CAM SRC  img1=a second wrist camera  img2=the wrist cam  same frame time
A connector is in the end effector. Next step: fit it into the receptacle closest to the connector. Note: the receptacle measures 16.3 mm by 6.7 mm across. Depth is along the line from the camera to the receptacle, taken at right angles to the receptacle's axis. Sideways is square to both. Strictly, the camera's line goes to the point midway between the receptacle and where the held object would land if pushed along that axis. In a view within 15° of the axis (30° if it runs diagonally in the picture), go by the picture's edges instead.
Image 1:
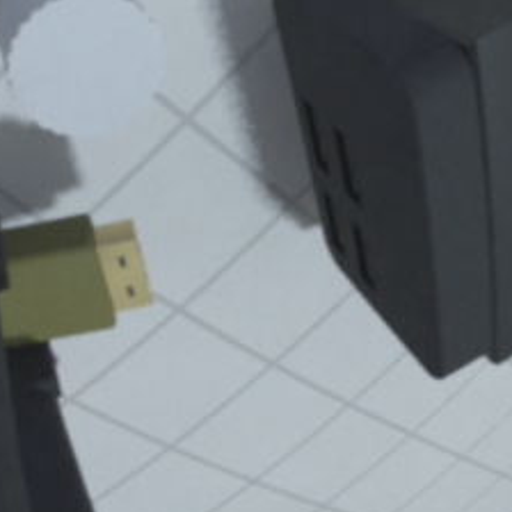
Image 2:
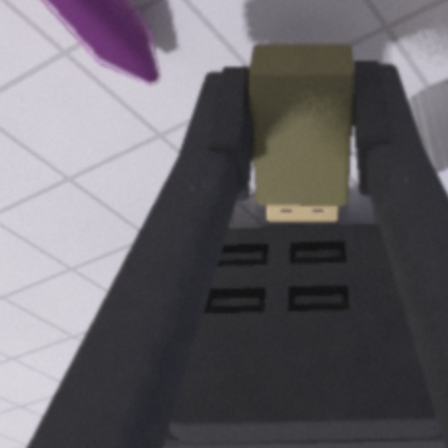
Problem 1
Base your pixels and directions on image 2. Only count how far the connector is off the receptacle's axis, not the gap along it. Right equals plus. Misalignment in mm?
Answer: -1.9 mm

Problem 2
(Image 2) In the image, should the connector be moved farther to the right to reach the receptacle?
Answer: Yes

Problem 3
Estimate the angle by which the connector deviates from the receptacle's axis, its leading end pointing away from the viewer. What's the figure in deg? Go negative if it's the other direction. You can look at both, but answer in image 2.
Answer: -7

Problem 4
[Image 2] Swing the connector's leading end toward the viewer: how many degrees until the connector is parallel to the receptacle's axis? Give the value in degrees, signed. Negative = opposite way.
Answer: -7

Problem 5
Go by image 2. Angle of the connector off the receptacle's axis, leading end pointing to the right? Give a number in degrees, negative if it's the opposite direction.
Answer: -4

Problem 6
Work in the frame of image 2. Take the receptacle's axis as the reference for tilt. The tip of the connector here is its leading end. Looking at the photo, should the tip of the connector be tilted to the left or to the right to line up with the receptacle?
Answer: To the right.
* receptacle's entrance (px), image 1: x=347, y=168
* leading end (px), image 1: x=144, y=261
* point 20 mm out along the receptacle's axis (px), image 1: x=245, y=213
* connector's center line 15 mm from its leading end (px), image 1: x=57, y=279
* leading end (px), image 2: x=302, y=210
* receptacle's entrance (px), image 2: x=318, y=298
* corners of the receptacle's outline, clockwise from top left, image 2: x=288, y=286, x=348, y=284, x=349, y=310, x=287, y=311
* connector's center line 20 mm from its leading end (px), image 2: x=302, y=142
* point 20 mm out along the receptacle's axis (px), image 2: x=314, y=256
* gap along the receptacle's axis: 39.0 mm
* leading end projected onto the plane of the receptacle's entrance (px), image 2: x=311, y=298
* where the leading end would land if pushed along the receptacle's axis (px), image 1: x=349, y=176

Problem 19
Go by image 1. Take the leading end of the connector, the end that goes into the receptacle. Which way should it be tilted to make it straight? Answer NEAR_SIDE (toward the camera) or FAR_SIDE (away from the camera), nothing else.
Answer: FAR_SIDE

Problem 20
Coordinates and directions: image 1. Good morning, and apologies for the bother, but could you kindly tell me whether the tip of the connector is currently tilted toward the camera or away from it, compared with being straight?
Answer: Toward
